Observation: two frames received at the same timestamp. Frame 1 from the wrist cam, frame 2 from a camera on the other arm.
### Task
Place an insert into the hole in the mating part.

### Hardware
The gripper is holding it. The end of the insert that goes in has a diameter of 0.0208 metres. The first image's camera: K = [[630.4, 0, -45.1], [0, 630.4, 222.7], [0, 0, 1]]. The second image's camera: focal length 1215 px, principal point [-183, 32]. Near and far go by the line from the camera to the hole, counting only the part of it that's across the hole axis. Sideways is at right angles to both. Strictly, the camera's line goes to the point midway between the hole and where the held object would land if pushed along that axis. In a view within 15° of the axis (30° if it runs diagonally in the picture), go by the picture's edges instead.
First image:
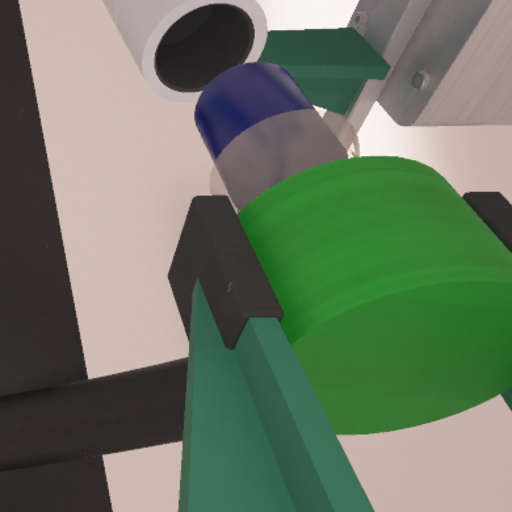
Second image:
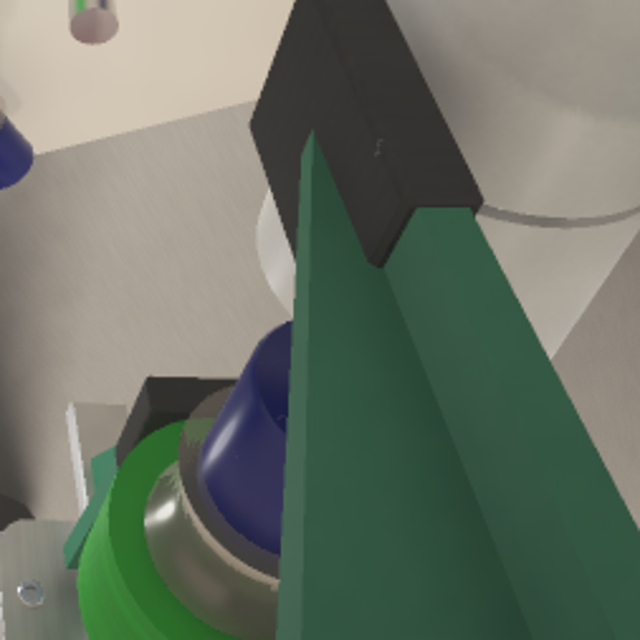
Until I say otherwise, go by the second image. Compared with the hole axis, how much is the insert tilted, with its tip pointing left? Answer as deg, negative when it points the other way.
-4

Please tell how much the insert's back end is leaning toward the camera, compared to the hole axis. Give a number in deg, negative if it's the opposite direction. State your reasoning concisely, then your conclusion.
Tip at [343, 391]
50 mm back along its center line: [227, 560]
If it were straight, that would be at [244, 588]
The difference has a component of 14.7 px away from the camera
At about 6.13 px/mm, that's 14.7 / 6.13 = 2.4 mm
Its back end leans asin(2.4 / 50) = 3° that way, so its tip points toward the camera
Answer: -3
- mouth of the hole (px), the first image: [203, 50]
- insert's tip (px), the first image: [242, 102]
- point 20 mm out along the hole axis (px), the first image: [236, 97]
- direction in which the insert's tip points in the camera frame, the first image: [0.00, -0.69, 0.73]
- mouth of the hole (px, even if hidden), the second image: [405, 267]
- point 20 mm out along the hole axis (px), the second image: [350, 377]
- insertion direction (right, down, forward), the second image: [0.00, -0.76, -0.65]
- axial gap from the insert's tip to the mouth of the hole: 22.6 mm
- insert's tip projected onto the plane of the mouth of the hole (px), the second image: [404, 268]
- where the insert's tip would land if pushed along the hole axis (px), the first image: [204, 49]

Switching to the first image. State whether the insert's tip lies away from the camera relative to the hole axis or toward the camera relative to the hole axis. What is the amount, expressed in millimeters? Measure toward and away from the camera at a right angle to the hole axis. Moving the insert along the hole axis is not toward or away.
0.0 mm
